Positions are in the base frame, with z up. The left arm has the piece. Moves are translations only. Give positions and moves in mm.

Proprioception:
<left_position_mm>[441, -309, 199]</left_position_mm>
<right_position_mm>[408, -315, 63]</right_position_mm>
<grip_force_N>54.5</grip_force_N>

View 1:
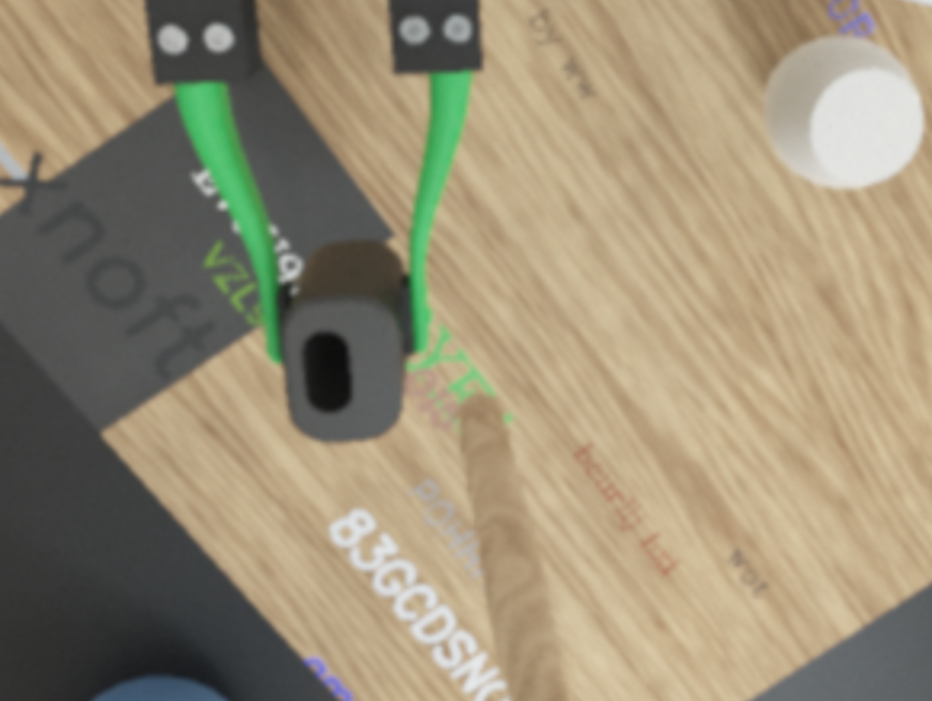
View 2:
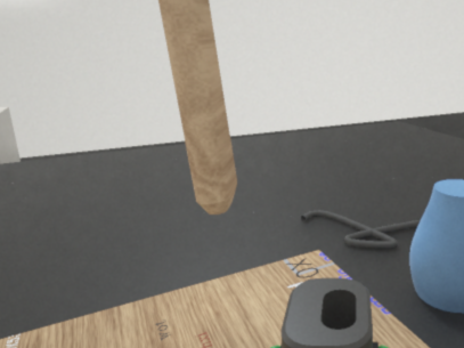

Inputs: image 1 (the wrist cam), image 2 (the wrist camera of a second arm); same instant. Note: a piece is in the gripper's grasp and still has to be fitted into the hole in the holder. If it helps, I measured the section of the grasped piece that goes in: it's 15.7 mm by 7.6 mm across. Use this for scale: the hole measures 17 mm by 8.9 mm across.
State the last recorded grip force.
54.5 N
